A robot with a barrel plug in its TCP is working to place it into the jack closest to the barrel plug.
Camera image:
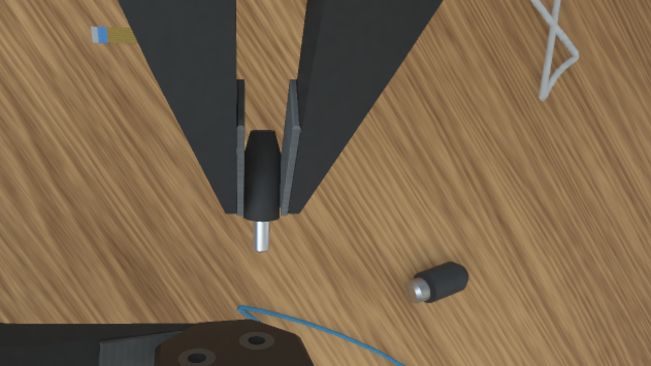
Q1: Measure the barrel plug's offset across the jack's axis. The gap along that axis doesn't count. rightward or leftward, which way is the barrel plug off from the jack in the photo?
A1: rightward
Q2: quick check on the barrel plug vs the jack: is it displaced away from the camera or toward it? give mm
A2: away from the camera, 4 mm
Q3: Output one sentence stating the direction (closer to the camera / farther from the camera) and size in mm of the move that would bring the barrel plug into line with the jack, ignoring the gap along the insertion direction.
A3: Move it 4 mm closer to the camera.
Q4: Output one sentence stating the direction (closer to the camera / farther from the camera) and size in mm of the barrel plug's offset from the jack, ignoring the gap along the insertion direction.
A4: The barrel plug is 4 mm farther from the camera.
